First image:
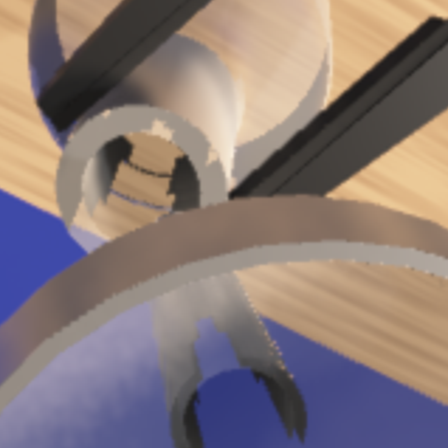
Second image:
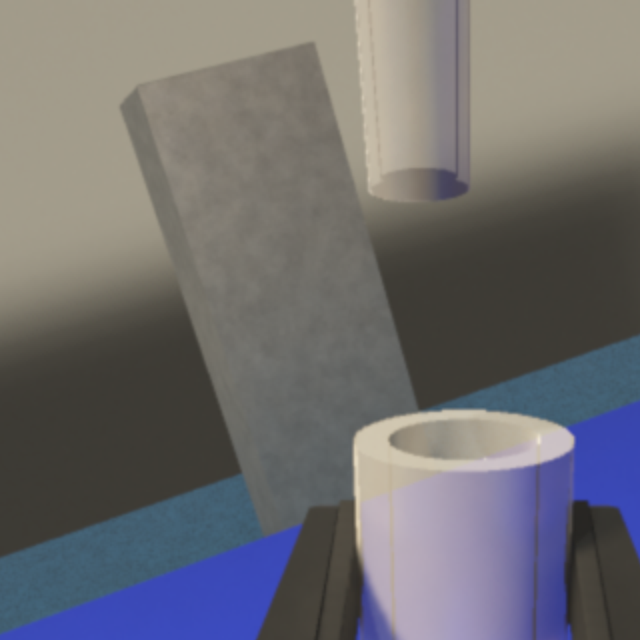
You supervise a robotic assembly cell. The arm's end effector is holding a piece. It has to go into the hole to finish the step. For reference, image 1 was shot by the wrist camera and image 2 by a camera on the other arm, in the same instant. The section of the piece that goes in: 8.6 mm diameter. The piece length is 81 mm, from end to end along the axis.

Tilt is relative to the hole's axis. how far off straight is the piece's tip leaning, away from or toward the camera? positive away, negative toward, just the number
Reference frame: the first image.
+7°
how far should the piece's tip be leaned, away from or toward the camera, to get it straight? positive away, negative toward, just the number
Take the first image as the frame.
-7°
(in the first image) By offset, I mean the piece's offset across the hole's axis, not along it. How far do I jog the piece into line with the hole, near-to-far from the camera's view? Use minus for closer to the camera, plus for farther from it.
+1.4 mm
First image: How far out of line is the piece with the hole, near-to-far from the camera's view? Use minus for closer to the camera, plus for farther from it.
-1.4 mm
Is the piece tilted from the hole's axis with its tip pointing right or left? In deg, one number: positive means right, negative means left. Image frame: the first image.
-6
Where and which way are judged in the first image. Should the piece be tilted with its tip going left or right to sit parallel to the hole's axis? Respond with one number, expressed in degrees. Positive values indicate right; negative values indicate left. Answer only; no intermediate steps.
6
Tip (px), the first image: [179, 250]
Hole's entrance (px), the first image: [141, 191]
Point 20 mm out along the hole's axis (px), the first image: [122, 255]
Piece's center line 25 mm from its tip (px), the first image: [204, 323]
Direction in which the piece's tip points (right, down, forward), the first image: [-0.15, -0.37, 0.91]
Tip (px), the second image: [419, 188]
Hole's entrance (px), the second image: [464, 438]
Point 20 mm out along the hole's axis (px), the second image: [464, 166]
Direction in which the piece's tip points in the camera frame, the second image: [0.02, 0.87, 0.50]
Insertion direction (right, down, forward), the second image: [0.00, 0.94, 0.35]
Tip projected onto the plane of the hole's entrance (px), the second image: [422, 452]
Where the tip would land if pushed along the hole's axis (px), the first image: [191, 191]
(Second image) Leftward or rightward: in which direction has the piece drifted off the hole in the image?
Leftward
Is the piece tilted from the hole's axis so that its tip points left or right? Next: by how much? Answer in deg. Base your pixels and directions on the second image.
1° right
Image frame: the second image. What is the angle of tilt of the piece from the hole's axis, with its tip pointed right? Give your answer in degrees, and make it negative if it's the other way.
1
